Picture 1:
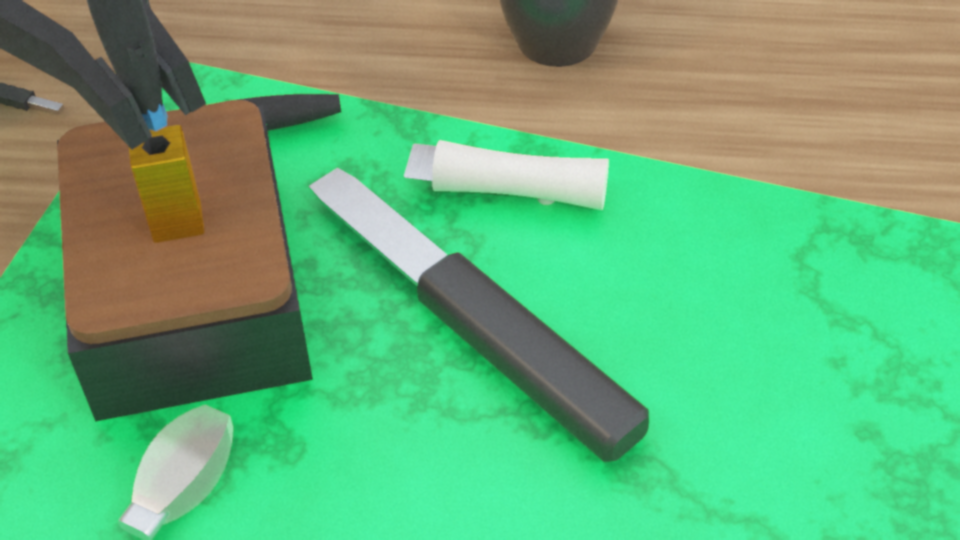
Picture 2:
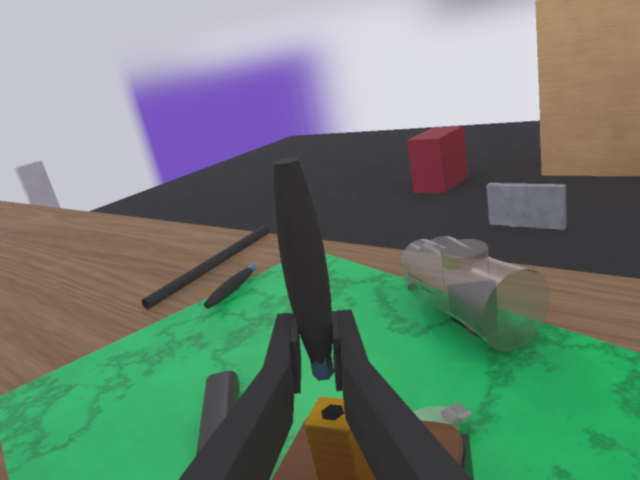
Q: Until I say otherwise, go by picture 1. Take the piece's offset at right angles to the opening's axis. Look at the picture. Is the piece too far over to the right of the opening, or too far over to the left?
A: right
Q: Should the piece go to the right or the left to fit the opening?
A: It should go to the left.
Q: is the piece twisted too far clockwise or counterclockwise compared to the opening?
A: counterclockwise
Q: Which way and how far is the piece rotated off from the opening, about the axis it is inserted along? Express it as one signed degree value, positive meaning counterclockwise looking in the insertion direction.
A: +23°
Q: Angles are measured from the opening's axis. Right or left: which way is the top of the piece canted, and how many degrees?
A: Left, 3 degrees
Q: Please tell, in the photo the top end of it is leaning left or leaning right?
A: left
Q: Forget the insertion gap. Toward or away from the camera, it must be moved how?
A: Away from the camera
